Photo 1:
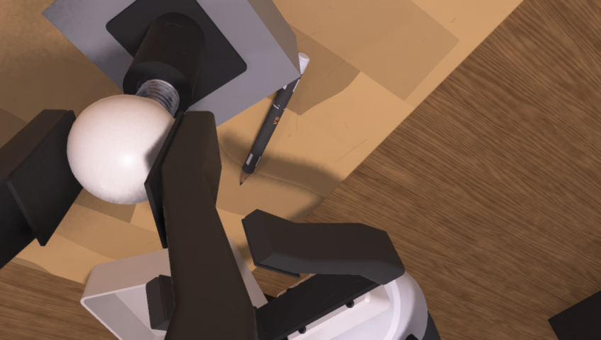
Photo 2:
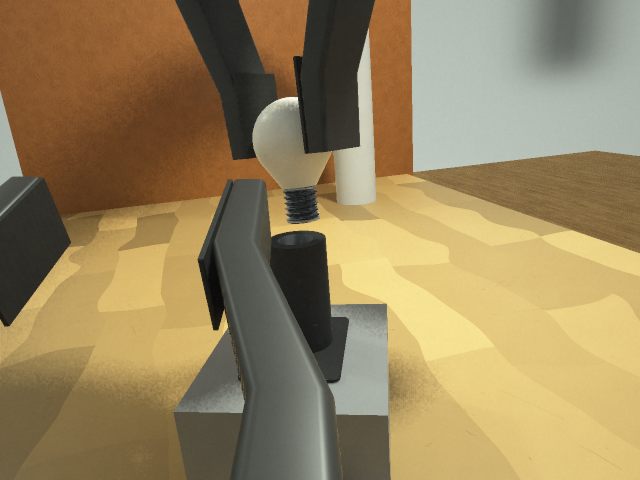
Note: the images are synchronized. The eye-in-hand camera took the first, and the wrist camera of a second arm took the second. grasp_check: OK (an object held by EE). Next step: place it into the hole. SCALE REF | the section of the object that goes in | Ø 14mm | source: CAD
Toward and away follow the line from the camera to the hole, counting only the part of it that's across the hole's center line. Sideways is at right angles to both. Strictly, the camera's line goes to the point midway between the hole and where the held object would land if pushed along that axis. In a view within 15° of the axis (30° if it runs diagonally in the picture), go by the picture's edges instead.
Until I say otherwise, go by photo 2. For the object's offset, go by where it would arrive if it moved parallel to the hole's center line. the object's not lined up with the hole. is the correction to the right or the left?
to the left

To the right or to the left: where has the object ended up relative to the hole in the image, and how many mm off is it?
To the right, 4 mm

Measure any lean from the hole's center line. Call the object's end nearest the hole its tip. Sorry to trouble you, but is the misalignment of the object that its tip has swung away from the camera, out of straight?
No

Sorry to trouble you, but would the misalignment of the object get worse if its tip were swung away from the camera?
No

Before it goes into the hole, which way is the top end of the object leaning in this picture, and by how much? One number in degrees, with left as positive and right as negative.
2°

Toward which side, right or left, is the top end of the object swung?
left
